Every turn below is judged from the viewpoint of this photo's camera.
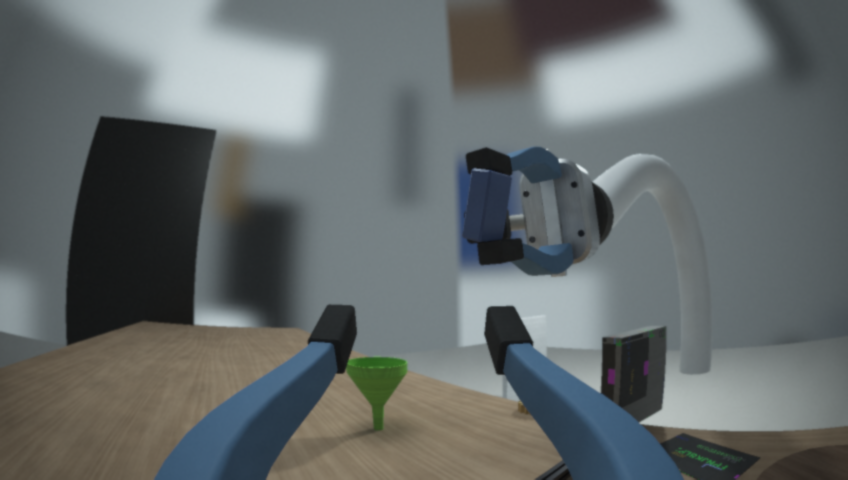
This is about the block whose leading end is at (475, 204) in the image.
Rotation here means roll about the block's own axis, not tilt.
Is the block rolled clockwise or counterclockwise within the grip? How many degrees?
Clockwise, 19°

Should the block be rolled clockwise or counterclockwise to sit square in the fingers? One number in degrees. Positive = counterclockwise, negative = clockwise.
19
